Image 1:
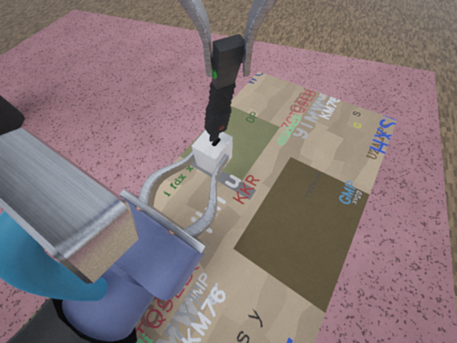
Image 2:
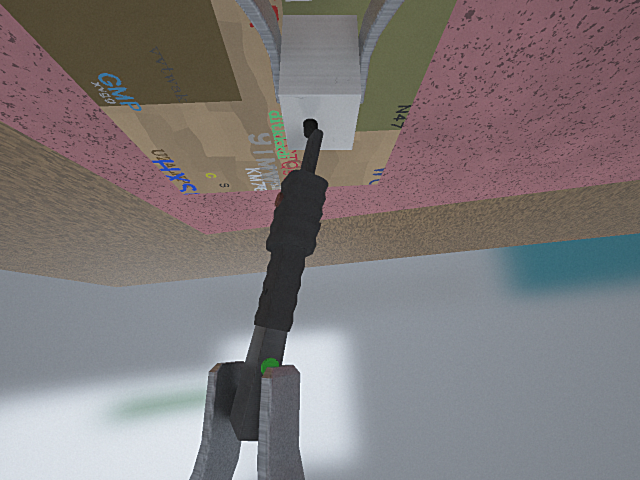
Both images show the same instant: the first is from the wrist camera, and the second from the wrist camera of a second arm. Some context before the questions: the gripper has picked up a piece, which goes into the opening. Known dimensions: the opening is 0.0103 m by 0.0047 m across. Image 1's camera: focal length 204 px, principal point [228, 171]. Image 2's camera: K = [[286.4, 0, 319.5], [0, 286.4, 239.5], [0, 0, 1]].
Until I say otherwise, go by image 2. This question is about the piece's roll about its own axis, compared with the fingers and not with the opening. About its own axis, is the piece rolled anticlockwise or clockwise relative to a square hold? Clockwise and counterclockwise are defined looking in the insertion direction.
anticlockwise

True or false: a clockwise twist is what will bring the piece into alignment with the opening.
False

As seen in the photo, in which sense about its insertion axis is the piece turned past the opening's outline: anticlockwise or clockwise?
clockwise

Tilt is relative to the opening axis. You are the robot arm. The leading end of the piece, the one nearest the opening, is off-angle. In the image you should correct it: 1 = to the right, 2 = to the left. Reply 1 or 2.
2

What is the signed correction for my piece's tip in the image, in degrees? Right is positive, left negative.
-11°

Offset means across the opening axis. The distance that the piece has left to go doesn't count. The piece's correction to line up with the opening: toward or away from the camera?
Away

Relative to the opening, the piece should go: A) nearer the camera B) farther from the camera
B
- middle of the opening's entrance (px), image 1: [216, 141]
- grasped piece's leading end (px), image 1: [213, 139]
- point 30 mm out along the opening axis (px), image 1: [214, 118]
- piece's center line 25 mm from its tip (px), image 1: [216, 122]
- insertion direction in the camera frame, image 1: [0.00, 0.46, 0.89]
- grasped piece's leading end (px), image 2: [315, 136]
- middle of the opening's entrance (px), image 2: [310, 129]
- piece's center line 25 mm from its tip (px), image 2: [300, 201]
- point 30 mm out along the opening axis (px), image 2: [309, 207]
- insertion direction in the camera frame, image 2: [0.00, -0.95, 0.31]
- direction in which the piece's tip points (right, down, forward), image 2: [0.19, -0.93, 0.31]
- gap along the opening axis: 3.7 mm
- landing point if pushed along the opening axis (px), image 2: [315, 127]
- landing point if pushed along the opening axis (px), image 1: [214, 141]

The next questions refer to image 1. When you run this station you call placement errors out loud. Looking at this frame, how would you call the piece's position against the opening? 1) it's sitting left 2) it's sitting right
1
